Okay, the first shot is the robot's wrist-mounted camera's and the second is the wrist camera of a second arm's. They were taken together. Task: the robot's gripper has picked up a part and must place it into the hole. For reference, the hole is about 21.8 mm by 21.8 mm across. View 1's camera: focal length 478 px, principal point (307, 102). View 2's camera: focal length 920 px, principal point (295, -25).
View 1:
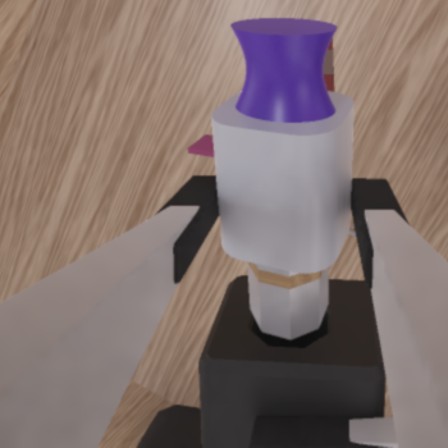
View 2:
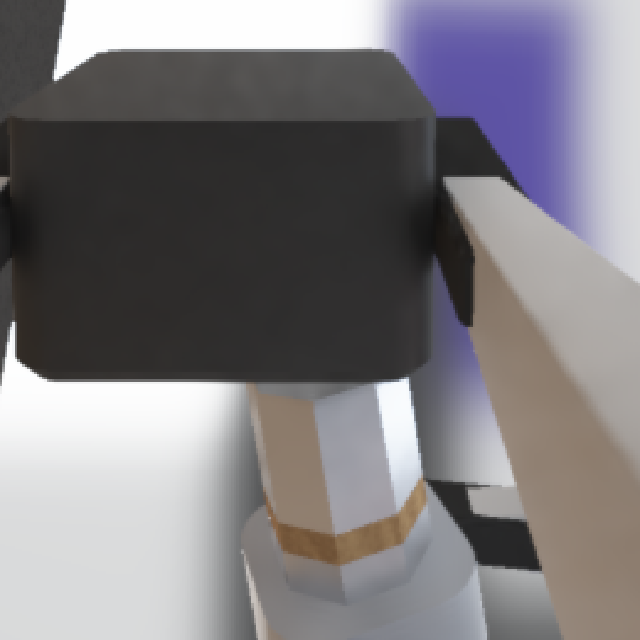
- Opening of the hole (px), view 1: (290, 318)
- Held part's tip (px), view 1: (289, 309)
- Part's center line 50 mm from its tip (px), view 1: (285, 143)
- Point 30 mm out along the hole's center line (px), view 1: (290, 223)
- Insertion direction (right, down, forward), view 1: [-0.01, 0.98, 0.20]
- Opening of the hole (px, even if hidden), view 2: (253, 288)
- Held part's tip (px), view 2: (321, 359)
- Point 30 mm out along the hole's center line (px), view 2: (254, 511)
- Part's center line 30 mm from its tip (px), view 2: (358, 578)
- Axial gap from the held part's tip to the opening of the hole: 0.9 cm
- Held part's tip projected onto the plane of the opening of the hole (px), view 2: (321, 289)
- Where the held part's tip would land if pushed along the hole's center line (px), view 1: (289, 339)

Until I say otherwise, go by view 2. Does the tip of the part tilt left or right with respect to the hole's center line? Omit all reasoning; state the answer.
Left

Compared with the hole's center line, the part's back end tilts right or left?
Right

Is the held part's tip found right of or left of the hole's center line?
Right

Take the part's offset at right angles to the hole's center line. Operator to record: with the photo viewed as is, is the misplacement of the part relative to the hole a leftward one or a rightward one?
Rightward

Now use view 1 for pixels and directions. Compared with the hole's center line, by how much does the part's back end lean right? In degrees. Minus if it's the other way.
-1

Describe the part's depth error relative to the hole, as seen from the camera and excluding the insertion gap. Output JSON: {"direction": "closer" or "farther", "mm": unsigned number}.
{"direction": "closer", "mm": 9}

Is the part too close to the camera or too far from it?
Too close
